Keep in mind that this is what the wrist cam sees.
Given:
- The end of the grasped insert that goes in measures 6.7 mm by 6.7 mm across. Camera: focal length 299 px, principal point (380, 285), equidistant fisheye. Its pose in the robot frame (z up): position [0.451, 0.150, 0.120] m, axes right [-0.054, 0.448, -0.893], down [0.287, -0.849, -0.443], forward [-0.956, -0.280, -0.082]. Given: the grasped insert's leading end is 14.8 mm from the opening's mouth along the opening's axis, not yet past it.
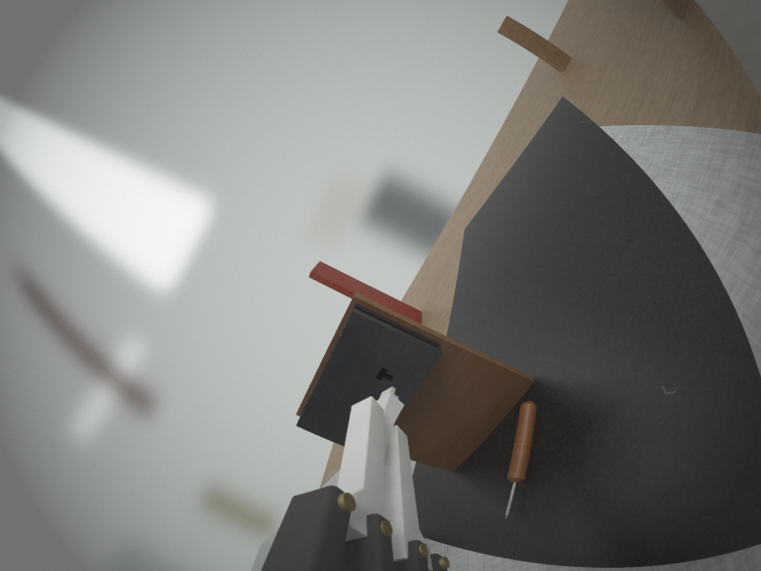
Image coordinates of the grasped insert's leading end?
(392, 393)
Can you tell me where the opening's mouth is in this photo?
(385, 376)
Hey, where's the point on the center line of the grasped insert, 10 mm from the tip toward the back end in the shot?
(386, 408)
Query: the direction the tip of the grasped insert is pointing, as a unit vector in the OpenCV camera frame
[0.28, -0.35, 0.89]
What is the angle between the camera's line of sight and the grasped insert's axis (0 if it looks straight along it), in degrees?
44°
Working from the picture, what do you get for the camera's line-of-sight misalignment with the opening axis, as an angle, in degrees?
34°
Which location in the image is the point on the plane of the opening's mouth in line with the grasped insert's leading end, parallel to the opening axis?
(392, 375)
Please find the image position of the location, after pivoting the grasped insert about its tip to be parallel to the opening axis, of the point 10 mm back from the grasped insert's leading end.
(391, 407)
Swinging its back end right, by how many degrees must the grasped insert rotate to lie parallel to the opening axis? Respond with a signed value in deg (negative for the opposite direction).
13
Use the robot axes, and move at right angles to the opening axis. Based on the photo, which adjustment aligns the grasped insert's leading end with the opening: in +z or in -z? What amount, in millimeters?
+z, 3.1 mm
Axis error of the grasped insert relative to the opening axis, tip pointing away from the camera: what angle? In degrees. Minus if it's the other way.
-5
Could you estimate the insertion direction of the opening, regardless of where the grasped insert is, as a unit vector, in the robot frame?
[-1.00, 0.00, 0.00]
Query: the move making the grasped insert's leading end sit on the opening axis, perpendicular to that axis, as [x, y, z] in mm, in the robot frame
[0.0, -1.8, 3.1]
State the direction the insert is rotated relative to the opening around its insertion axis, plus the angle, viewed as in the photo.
clockwise, 19°
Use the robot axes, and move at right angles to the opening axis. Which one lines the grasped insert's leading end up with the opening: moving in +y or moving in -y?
-y
